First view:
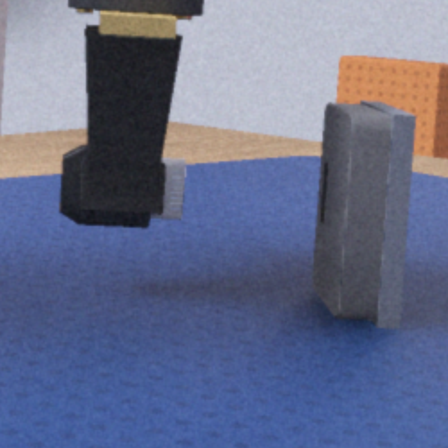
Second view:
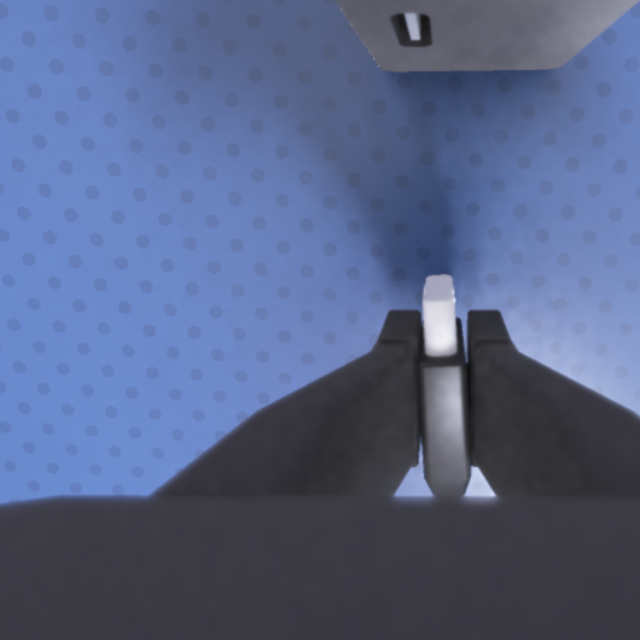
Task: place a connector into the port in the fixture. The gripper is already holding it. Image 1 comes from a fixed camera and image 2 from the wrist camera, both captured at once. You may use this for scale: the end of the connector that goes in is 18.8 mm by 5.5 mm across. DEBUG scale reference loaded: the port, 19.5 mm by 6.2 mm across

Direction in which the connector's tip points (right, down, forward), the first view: [0.99, 0.06, 0.12]
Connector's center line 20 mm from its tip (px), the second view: (444, 385)
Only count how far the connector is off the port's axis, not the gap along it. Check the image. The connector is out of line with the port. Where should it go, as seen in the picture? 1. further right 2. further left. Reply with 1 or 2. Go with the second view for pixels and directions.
2
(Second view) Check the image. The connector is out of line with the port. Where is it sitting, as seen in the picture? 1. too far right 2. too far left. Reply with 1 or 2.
1
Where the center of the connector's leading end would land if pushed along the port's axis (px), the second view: (435, 33)
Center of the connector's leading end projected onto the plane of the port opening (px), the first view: (326, 197)
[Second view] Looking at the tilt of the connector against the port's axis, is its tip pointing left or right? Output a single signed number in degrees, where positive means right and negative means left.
-2
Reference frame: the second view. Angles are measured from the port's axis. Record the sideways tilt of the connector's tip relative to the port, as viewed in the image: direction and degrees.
Left, 2°
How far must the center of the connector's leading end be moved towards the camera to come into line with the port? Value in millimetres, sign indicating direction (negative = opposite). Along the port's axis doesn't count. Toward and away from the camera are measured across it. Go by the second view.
+0.6
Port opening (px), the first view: (324, 192)
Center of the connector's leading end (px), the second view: (438, 286)
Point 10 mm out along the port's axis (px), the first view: (292, 191)
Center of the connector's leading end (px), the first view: (183, 189)
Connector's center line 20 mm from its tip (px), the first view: (118, 186)
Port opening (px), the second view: (413, 32)
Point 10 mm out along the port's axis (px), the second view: (414, 93)
